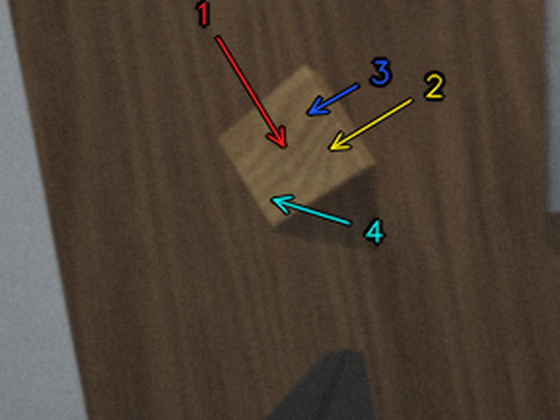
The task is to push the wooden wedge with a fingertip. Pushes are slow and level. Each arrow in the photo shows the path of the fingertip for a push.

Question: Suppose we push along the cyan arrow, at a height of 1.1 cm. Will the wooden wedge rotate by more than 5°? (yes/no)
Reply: yes
